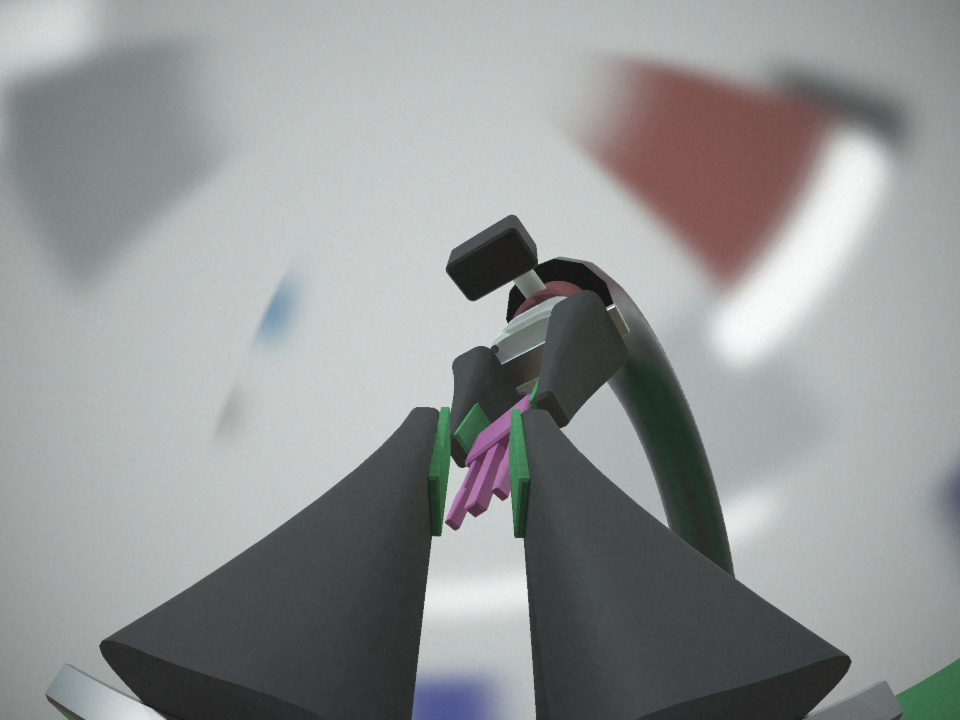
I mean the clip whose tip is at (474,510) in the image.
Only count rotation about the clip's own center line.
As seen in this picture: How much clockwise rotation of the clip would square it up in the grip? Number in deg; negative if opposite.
14
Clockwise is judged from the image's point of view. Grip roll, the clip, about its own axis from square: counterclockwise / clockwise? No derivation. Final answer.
Counterclockwise
